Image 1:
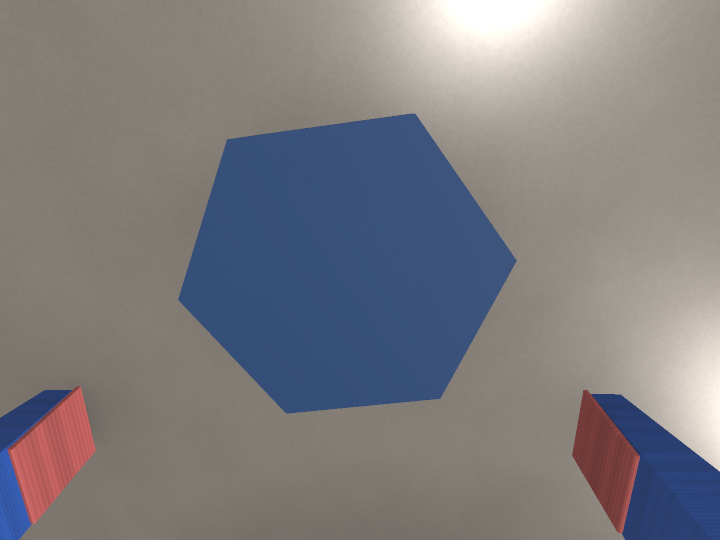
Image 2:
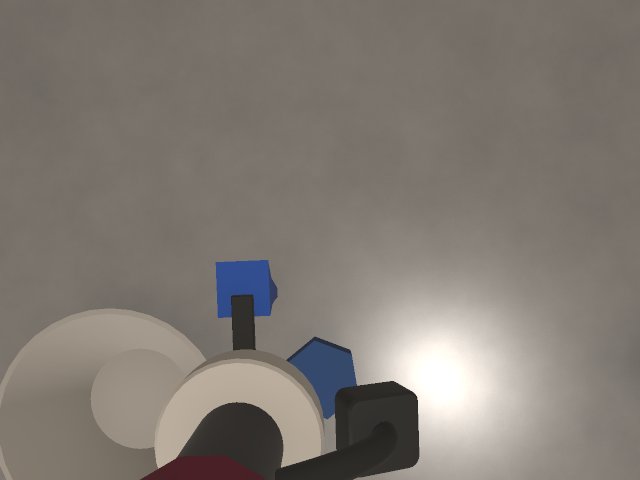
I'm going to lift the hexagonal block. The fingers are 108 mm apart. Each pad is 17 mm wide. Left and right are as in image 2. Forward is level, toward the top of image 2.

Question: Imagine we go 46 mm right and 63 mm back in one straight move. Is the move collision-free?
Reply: No.
